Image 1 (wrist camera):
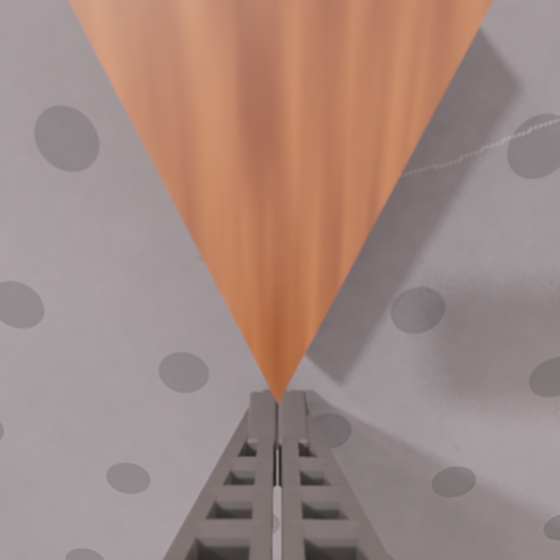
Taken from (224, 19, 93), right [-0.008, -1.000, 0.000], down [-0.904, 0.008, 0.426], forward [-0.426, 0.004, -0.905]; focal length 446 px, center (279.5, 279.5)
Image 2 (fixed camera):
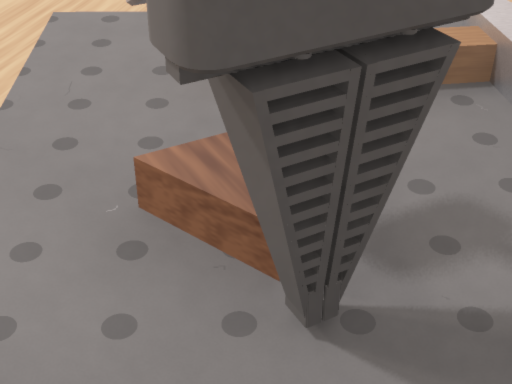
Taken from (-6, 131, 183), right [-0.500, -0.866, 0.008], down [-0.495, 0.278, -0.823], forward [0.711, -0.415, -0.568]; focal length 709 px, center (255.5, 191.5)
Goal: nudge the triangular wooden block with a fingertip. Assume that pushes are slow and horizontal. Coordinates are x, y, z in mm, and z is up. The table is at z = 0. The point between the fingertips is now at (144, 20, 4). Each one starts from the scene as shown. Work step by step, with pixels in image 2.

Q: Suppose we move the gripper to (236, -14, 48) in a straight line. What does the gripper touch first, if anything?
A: Path of the gripper's tip: (311, 309) to (265, 80)
Height above the table: 4 mm to 48 mm
After 18 mm, a finger hits the triangular wooden block at (280, 227).
Answer: The triangular wooden block

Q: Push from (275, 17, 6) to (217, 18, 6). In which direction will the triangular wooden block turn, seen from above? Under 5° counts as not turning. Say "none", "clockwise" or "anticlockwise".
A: Center of mass: (222, 191)
Path: (167, 140) to (220, 200)
The line of the push goes through the center of mass.
That leaves almost no lever to turn it.
Answer: none

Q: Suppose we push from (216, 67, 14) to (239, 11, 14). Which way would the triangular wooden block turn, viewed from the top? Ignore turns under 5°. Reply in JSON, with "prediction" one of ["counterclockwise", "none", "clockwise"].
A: Center of mass: (222, 191)
Path: (111, 222) to (213, 158)
Looking along the push, its line passes 20 mm left of the center of mass.
Pushing on the left turns it clockwise.
Answer: {"prediction": "clockwise"}
